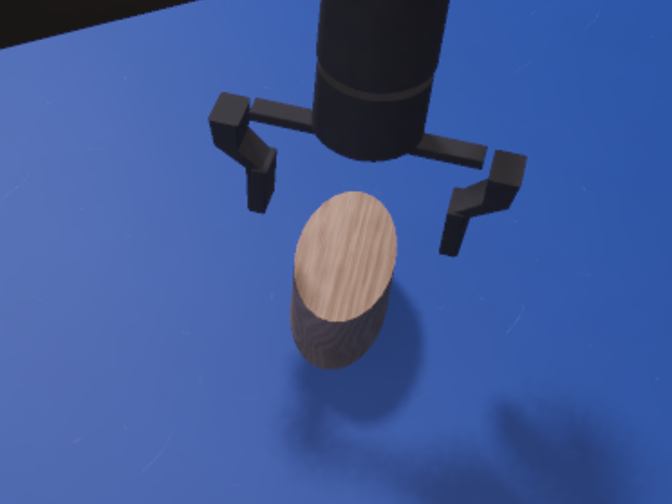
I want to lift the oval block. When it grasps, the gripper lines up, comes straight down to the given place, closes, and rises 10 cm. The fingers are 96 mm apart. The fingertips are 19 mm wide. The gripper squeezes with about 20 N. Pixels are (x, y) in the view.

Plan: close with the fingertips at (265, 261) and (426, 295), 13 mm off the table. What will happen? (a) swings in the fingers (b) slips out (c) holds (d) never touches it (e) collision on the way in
c
